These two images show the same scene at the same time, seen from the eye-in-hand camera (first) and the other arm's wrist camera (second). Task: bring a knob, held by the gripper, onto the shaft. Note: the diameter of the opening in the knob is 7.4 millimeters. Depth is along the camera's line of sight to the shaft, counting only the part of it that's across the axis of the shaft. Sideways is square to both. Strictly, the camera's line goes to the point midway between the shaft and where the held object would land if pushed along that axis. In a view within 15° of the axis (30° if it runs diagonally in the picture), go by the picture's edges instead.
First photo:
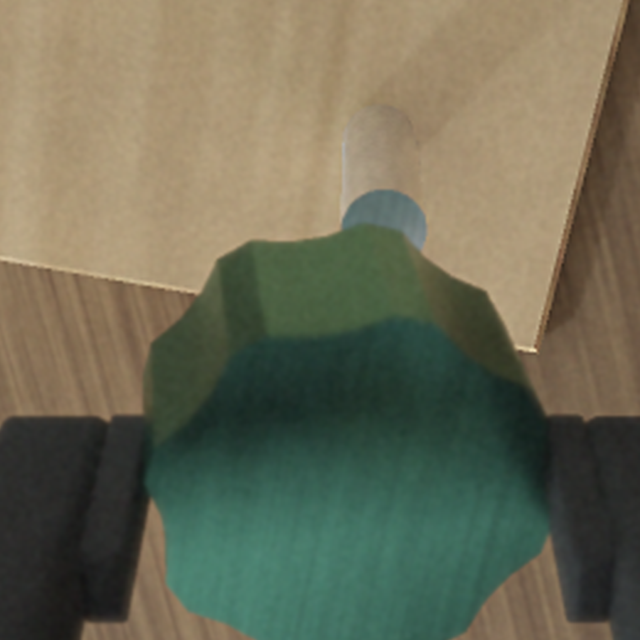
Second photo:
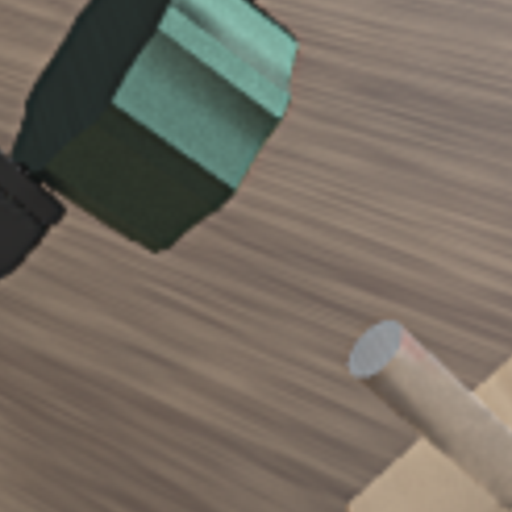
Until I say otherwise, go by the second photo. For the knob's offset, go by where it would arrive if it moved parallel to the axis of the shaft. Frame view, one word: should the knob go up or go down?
down
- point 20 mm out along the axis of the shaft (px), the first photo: [388, 323]
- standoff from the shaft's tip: 28 mm
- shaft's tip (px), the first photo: [383, 230]
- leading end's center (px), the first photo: [329, 393]
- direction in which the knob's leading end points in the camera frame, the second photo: [0.71, 0.46, 0.53]
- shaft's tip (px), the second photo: [375, 348]
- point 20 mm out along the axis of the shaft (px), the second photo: [246, 230]
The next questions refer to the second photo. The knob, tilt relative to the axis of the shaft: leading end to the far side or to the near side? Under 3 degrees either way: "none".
near side
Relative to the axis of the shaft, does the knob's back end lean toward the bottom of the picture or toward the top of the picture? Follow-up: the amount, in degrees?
7 degrees down
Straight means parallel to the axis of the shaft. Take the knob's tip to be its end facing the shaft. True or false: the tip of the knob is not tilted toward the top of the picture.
False
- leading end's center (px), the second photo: [212, 141]
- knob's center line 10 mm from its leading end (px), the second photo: [126, 79]
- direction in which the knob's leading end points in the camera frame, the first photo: [-0.12, -0.50, 0.86]
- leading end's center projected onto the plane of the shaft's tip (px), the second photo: [394, 313]
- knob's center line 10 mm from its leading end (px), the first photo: [347, 470]
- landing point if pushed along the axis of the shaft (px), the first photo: [334, 251]
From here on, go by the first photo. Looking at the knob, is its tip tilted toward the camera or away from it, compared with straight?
toward
